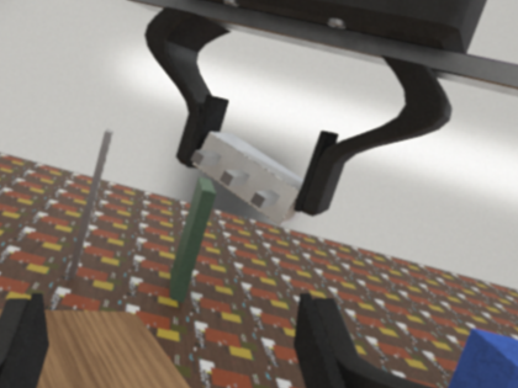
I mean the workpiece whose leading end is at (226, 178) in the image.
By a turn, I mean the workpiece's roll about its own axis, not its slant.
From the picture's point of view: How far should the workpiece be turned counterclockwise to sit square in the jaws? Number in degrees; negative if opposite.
12.6
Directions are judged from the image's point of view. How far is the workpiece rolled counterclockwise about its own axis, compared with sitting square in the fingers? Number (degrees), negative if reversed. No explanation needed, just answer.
-12.6
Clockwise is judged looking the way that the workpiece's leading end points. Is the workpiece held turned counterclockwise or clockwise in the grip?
counterclockwise
